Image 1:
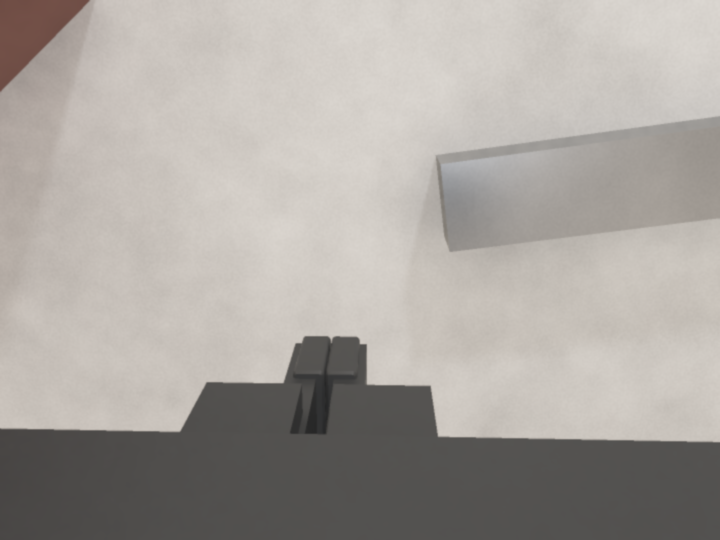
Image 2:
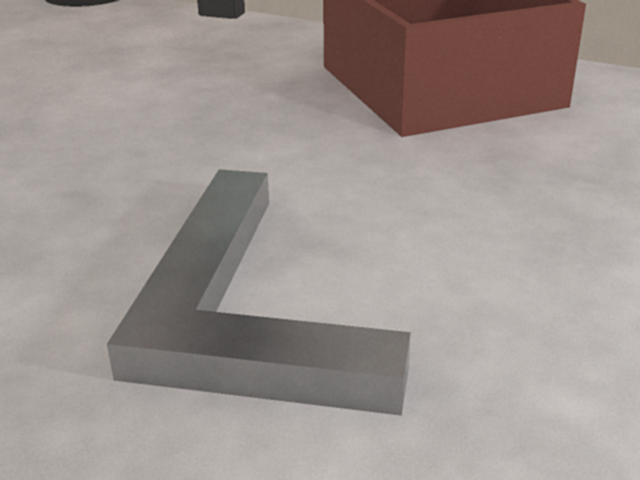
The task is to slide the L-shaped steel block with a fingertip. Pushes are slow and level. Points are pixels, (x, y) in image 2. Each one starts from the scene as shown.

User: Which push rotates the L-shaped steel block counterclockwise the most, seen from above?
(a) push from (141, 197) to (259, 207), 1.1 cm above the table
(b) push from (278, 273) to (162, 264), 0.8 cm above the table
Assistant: (b)
